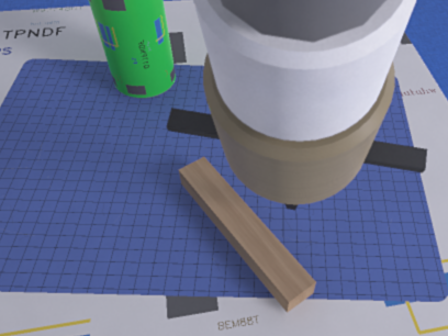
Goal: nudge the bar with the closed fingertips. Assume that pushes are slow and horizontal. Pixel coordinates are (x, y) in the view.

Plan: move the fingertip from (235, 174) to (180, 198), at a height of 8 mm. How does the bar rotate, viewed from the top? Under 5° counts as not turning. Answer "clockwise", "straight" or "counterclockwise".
counterclockwise
